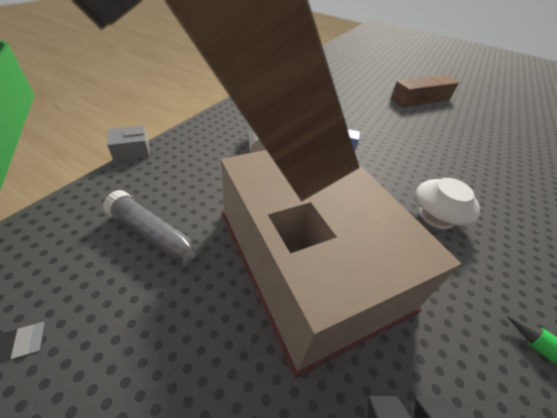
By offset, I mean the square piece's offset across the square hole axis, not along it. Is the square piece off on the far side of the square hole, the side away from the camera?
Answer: No
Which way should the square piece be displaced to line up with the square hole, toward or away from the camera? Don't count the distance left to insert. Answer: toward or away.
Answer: away
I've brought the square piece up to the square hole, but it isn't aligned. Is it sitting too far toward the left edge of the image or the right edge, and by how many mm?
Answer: The right edge, 0.7 mm
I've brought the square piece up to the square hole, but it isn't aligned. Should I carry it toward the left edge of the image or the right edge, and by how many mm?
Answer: The left edge, 0.7 mm
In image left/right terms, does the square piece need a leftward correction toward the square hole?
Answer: Yes
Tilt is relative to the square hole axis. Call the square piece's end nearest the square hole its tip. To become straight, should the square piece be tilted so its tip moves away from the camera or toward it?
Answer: It should be tilted so its tip moves toward the camera.
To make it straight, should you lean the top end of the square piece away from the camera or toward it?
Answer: away
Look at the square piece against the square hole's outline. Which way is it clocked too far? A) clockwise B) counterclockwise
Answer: A
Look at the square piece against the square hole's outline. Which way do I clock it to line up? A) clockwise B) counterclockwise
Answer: B
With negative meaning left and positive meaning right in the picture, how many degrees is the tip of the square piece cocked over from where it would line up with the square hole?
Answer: 25°
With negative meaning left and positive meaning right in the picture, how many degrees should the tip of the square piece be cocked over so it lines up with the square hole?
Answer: -25°
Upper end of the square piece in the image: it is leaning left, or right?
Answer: left
